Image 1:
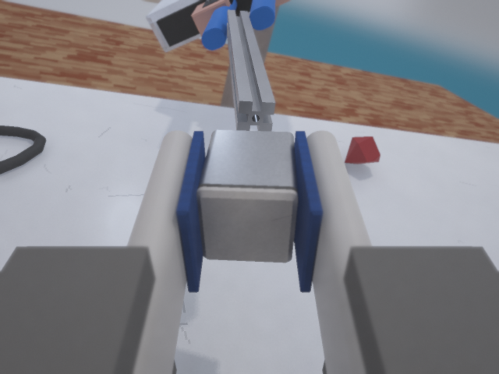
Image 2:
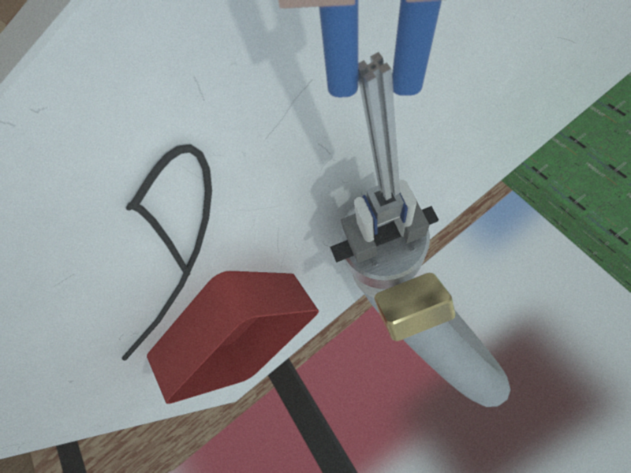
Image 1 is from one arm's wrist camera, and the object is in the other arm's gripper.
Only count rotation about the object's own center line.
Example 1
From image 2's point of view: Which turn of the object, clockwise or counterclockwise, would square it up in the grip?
clockwise
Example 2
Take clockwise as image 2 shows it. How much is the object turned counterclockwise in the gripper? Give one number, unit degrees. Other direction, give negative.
28
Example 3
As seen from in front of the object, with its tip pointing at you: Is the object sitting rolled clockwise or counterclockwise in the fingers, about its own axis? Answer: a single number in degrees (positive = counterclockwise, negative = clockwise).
-28
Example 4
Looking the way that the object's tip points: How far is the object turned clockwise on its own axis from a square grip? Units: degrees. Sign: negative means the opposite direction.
-28
